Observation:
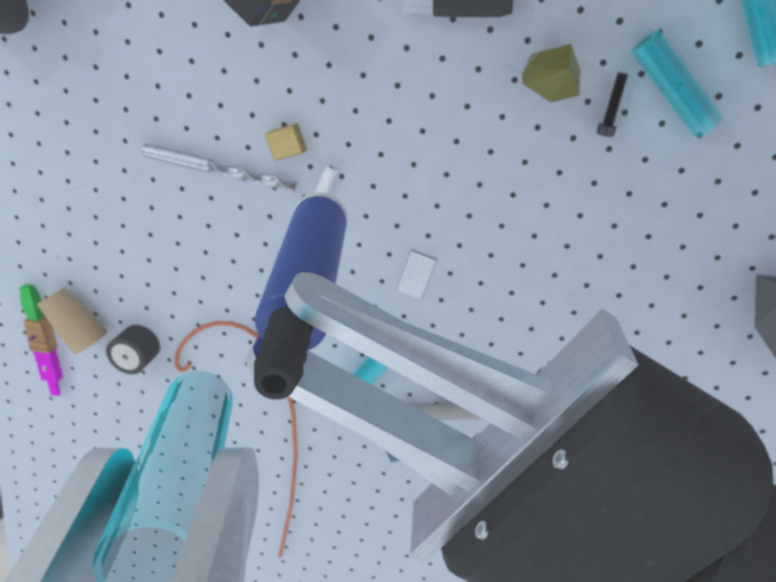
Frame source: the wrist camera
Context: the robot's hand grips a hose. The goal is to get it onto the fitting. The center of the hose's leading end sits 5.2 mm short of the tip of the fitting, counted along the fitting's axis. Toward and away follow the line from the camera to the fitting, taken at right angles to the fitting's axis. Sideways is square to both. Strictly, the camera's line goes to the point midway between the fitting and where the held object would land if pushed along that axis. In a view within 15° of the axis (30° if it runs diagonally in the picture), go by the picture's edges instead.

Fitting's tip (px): (274, 384)
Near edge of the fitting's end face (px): (280, 369)
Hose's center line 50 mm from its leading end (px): (152, 551)
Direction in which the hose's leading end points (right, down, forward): [-0.17, -0.27, 0.95]
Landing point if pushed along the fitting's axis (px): (205, 385)
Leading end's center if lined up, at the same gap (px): (270, 399)

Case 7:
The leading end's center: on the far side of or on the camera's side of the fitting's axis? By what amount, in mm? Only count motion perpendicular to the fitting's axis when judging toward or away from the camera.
Far side, 6.7 mm

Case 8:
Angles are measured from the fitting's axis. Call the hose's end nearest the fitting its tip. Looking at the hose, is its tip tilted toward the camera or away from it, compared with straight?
away

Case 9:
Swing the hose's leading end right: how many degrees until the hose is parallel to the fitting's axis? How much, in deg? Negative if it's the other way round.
+3.9

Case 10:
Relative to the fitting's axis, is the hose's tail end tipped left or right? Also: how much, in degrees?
Right, 3.9 degrees
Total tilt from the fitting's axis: 18.5 degrees
